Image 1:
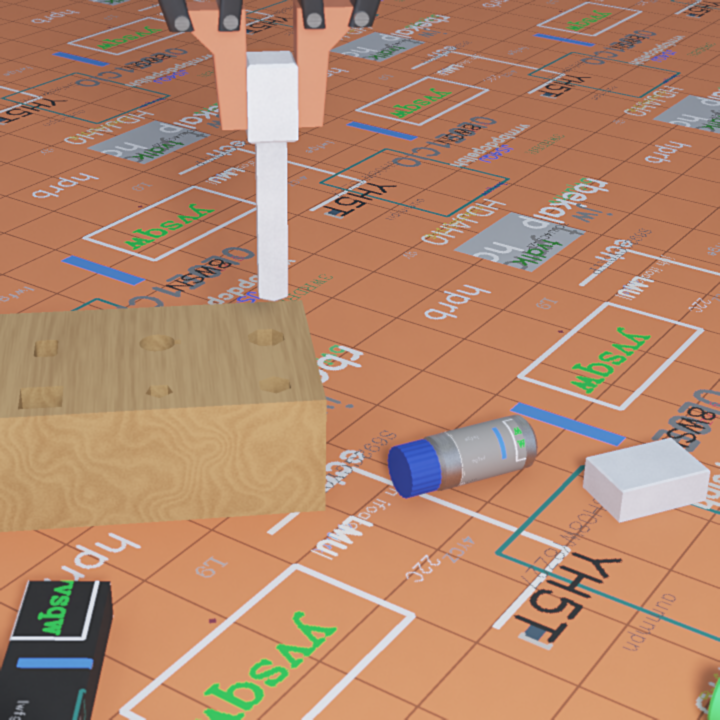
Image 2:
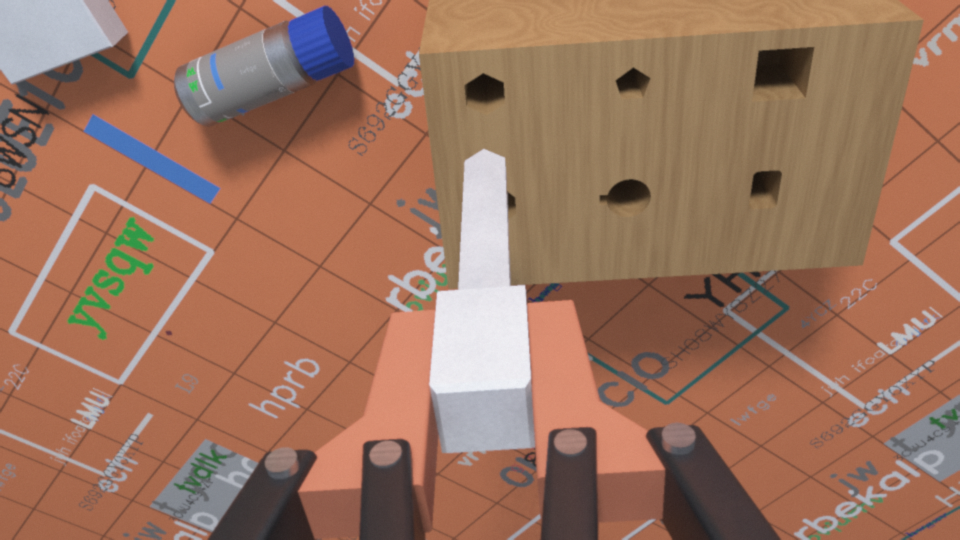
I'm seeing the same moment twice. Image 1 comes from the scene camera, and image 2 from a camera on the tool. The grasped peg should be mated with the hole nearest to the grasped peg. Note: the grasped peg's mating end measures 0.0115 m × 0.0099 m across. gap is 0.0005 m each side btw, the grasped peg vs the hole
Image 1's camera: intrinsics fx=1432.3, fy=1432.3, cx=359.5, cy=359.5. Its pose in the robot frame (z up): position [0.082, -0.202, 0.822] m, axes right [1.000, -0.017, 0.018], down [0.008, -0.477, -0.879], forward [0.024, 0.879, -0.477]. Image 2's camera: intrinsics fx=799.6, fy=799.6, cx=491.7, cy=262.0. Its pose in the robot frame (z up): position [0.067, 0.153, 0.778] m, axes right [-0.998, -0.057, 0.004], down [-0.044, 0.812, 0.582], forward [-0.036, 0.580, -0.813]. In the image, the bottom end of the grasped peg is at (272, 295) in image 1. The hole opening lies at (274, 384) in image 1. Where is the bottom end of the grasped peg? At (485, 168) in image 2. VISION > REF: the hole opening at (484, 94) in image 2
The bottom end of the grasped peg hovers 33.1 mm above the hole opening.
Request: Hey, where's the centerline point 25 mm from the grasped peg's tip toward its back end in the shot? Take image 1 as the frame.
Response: (271, 229)
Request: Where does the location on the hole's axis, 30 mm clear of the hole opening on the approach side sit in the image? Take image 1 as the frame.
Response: (274, 309)
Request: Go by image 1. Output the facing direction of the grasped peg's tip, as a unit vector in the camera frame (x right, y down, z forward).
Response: [-0.02, 0.88, 0.48]
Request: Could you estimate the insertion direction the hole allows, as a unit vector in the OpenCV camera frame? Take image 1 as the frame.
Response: [-0.02, 0.88, 0.48]
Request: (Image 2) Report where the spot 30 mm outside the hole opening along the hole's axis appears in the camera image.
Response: (484, 144)
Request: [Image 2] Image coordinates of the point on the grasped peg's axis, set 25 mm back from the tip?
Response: (485, 222)
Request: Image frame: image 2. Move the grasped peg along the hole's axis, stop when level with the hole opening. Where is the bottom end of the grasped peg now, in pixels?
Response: (486, 111)
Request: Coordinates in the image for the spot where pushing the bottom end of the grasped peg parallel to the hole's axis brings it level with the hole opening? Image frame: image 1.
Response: (273, 377)
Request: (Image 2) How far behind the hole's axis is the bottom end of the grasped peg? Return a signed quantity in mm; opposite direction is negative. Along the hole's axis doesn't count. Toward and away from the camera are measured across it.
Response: +5
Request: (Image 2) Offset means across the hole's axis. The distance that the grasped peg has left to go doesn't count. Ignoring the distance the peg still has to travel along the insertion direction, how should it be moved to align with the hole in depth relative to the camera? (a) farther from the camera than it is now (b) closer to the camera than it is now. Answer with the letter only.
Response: b
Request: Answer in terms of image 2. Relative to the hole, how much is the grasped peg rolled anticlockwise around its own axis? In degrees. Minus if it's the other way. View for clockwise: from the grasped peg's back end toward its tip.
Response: +1.1
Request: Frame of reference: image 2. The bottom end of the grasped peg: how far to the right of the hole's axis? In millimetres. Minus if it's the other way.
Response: 0
